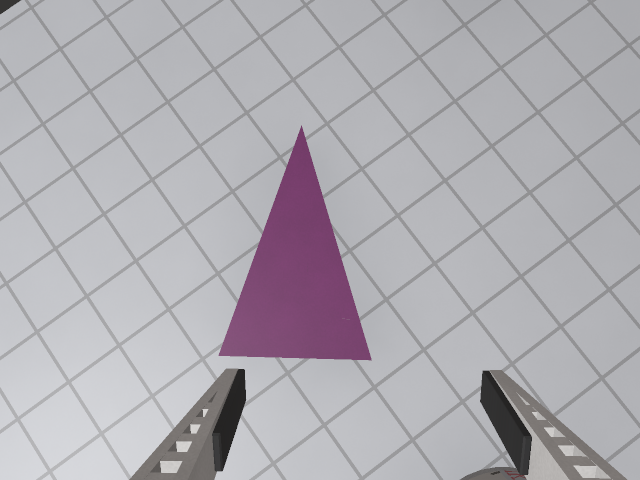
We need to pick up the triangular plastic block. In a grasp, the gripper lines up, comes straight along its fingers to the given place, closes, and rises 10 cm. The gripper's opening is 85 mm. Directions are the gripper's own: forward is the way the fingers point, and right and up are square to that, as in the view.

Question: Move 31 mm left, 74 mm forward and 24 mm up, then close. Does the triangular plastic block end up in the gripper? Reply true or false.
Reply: true

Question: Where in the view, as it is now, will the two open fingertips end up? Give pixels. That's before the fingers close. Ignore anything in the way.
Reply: [209, 265] and [376, 265]

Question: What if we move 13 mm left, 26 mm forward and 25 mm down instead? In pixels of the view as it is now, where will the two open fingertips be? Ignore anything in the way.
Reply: [230, 404] and [428, 406]
